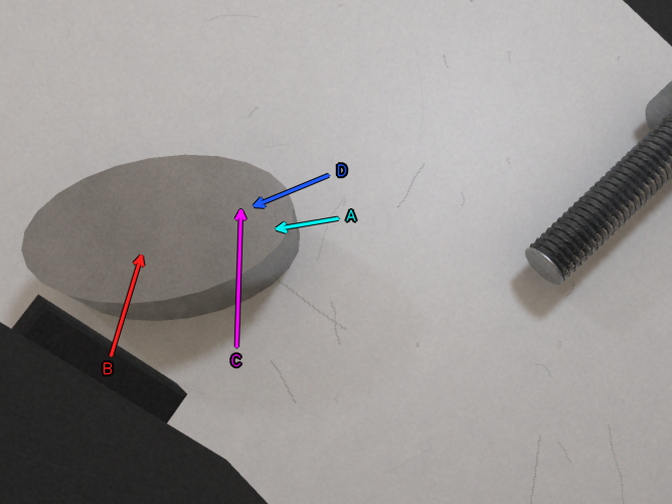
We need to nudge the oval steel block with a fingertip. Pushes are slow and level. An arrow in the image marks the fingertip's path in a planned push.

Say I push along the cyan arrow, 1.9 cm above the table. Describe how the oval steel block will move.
It slides along with almost no turn.
